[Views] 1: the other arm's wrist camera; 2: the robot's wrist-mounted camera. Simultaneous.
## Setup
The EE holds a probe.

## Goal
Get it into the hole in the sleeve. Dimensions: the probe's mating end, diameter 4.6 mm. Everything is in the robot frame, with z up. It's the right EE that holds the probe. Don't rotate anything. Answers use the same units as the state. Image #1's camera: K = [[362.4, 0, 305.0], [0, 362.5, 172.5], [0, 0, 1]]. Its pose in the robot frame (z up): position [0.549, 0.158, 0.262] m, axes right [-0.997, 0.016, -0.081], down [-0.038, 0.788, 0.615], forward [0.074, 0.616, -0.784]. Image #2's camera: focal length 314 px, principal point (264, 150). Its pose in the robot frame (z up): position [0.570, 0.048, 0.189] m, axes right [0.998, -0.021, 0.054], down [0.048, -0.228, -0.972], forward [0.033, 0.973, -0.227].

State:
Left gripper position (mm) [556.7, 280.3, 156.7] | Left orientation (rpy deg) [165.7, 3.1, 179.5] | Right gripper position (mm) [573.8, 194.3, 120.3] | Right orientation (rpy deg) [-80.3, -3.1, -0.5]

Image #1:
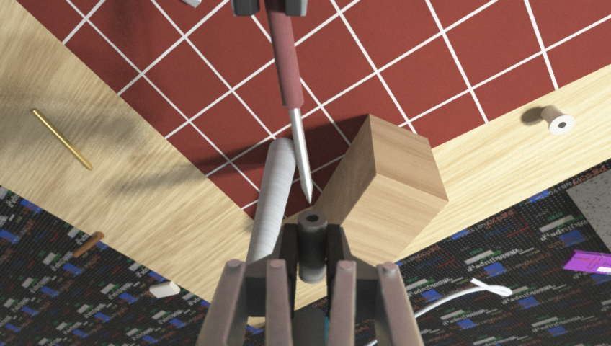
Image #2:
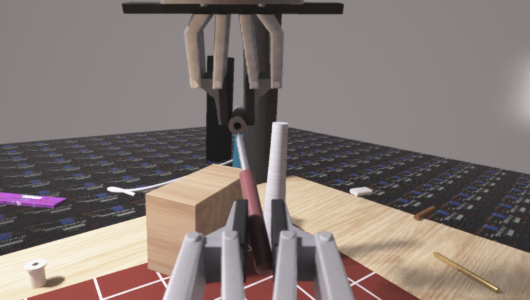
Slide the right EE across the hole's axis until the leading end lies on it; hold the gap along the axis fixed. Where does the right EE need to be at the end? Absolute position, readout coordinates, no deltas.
[572.5, 193.6, 124.0]
